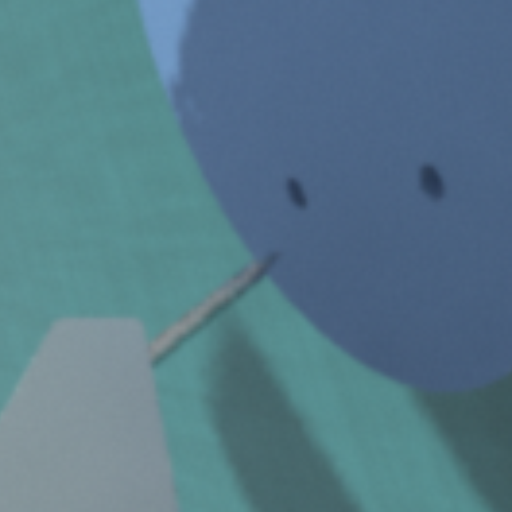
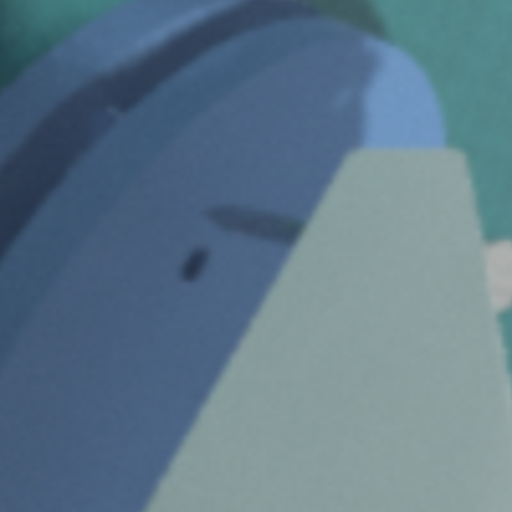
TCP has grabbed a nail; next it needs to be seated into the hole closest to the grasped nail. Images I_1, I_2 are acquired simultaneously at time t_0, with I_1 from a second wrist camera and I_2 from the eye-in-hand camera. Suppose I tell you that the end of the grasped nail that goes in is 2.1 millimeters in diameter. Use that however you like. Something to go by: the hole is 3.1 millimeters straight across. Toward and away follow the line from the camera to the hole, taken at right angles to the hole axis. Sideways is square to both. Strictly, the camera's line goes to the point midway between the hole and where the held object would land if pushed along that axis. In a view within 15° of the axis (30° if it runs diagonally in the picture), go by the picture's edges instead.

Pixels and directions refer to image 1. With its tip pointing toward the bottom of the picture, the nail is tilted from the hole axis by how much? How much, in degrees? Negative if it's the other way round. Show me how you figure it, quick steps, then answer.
Tip at (279, 252)
10 mm back along its center line: (202, 314)
If it were straight, that would be at (196, 290)
The difference has a component of 24.5 px toward the bottom of the picture
At about 10.56 px/mm, that's 24.5 / 10.56 = 2.3 mm
Its tail end leans asin(2.3 / 10) = 13° that way, so its tip points toward the top of the picture
So: -13

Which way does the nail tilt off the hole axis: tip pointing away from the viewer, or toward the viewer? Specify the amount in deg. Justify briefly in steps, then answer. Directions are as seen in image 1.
If it were straight, the nail would be seen about 65° from end-on
It's seen about 81° from end-on
Its tail end leans 81 - 65 = 16° away from the viewer, so its tip points toward the viewer
So: Toward, 16 degrees

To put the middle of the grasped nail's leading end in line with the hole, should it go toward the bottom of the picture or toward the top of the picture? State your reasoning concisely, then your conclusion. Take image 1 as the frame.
Tip at (279, 252), hole at (295, 194)
Gap along the axis ≈ 1.6 mm
Pushed straight in, it lands at (292, 246)
Its miss has a component of 45.8 px toward the bottom of the picture
Scale that way ≈ 10.22 px/mm
Offset = 45.8 / 10.22 = 4.5 mm
So: Up

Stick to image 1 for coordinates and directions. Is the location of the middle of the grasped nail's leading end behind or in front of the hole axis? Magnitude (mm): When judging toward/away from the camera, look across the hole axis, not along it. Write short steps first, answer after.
Image 1: tip at (279, 252), hole at (295, 194)
Image 2: tip at (203, 212), hole at (195, 265)
Let g be the gap along the axis, d the offset away from image 1's camera, and s the offset downward in image 1
s ≈ 4.5 mm
In image 1 it looks 3.8 mm out along the axis: 0.89 g + 0.45 d - 0.01 s = 3.8
In image 2 it looks -3.7 mm across the axis (down is positive): -0.95 d + 0.33 s = -3.7
Solving: g = 1.6 mm, d = 5.5 mm
So: Behind, 5.5 mm
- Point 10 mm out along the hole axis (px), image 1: (211, 231)
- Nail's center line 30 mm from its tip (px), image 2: (484, 271)
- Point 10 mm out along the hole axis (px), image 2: (286, 320)
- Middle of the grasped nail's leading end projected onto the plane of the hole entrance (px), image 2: (189, 203)
